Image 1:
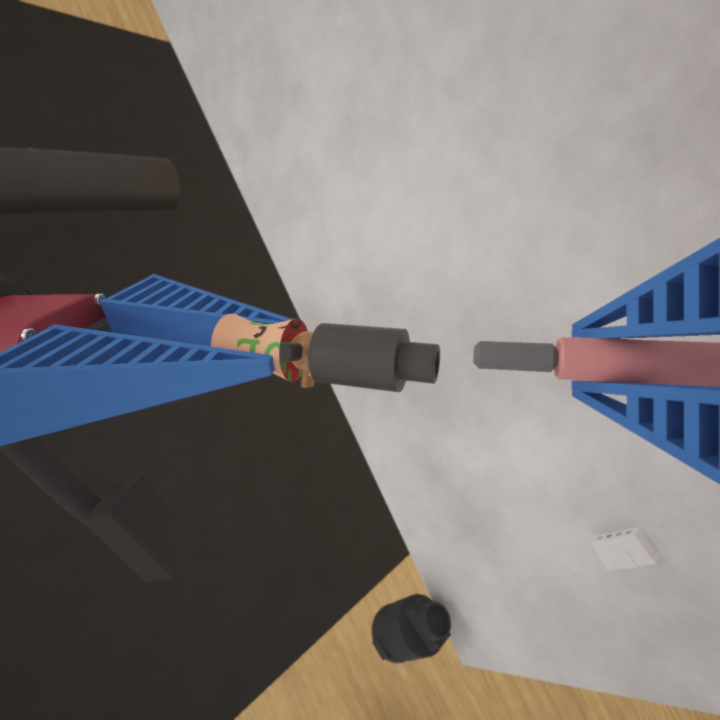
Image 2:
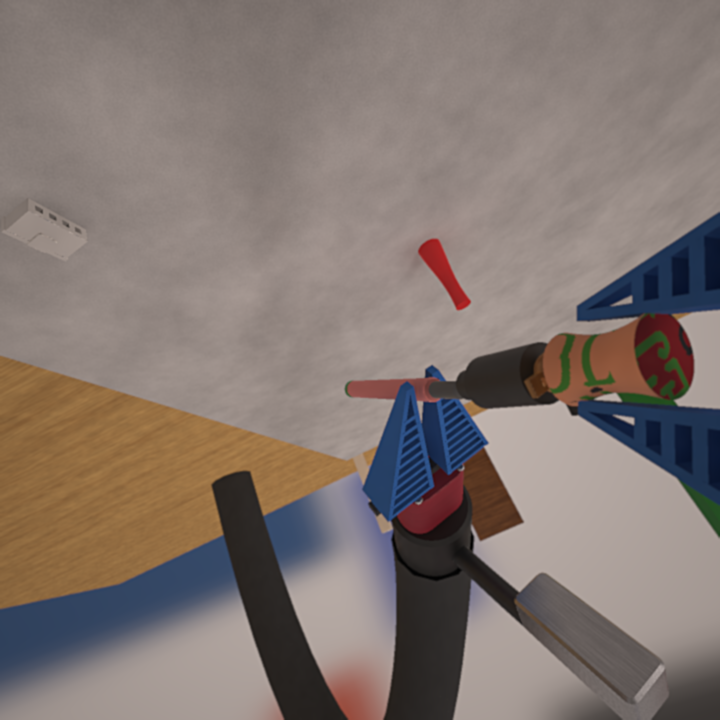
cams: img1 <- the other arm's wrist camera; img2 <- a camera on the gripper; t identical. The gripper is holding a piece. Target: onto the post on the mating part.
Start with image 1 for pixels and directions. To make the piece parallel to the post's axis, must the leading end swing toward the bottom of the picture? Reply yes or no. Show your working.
Leading end at [437, 364]
50 mm back along its center line: [292, 349]
If it were straight, that would be at [286, 356]
The difference has a component of 6.8 px toward the top of the picture
At about 2.94 px/mm, that's 6.8 / 2.94 = 2.3 mm
Its tail end leans asin(2.3 / 50) = 3° that way, so its leading end points toward the bottom of the picture
So: no
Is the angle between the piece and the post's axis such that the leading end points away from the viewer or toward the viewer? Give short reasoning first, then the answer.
Leading end at [437, 364]
50 mm back along its center line: [292, 349]
If it were straight, that would be at [286, 356]
The difference has a component of 4.9 px away from the viewer
At about 1.24 px/mm, that's 4.9 / 1.24 = 4.0 mm
Its tail end leans asin(4.0 / 50) = 5° that way, so its leading end points toward the viewer
So: toward
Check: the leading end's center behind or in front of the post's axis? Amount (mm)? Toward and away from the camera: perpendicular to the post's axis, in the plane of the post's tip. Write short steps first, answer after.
Image 1: leading end at [437, 364], post at [473, 354]
Image 2: leading end at [468, 385], post at [462, 390]
Let g be the gap along the axis, d the offset away from image 1's camera, and s the offset downward in image 1
s ≈ 3.4 mm
In image 1 it looks 10.6 mm out along the axis: 1.0 g = 10.6
In image 2 it looks -2.0 mm across the axis (down is positive): -0.85 d + 0.53 s = -2.0
Solving: g = 10.6 mm, d = 4.5 mm
So: 4.5 mm behind
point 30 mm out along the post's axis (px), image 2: [513, 390]
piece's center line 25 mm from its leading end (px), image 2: [513, 378]
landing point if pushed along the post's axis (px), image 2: [452, 385]
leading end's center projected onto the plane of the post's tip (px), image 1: [472, 365]
